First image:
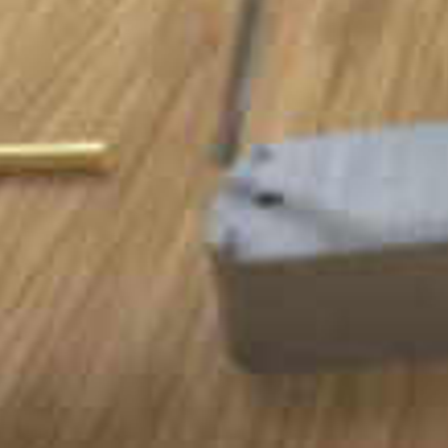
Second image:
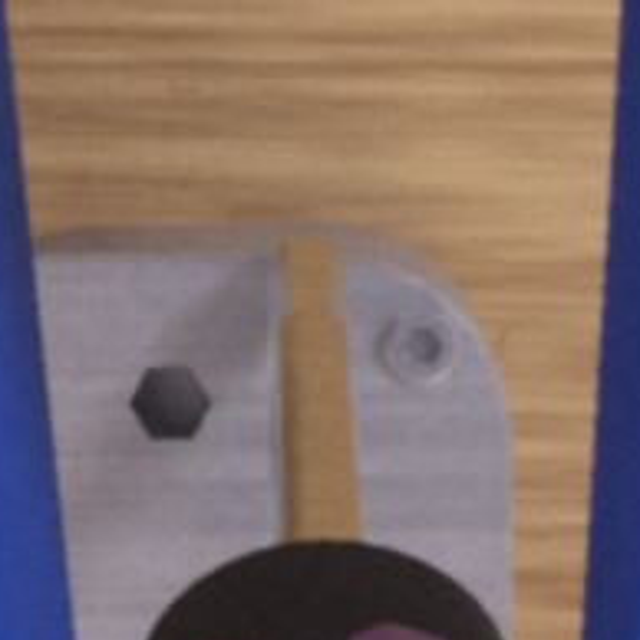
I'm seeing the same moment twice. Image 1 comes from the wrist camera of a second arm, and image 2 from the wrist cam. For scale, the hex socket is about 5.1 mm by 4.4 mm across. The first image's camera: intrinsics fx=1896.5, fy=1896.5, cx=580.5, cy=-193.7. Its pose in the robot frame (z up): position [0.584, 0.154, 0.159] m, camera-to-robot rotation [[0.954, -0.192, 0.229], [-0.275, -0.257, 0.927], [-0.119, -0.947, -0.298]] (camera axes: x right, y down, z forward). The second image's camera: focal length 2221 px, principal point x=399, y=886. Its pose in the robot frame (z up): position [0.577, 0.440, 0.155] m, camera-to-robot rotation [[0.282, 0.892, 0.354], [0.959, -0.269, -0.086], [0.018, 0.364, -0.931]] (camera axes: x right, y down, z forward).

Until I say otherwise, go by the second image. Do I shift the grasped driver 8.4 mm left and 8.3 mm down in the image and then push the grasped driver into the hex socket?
Not yet. Tilt the grasped driver's tail end 20 degrees up in the image, pivoting on its leading end. Then make that move, and slide it straight in.
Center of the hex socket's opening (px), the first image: x=268, y=199
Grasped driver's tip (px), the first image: x=222, y=164
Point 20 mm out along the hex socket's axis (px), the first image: x=246, y=82
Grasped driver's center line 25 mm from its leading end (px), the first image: x=250, y=20
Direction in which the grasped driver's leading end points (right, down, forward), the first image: [-0.22, 0.94, 0.26]
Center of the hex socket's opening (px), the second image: x=170, y=403
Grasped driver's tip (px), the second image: x=307, y=265
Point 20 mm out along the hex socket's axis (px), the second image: x=140, y=465
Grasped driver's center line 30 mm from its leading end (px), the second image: x=318, y=545
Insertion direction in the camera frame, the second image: [-0.02, -0.36, 0.93]
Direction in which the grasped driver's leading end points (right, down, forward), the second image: [-0.05, -0.66, 0.75]
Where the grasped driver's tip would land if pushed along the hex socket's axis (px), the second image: x=308, y=260
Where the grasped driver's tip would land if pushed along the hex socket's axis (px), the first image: x=225, y=178
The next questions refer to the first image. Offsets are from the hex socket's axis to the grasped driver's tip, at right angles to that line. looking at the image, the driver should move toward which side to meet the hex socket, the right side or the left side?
the right side
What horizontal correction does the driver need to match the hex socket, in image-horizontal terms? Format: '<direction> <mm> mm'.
right 5.9 mm
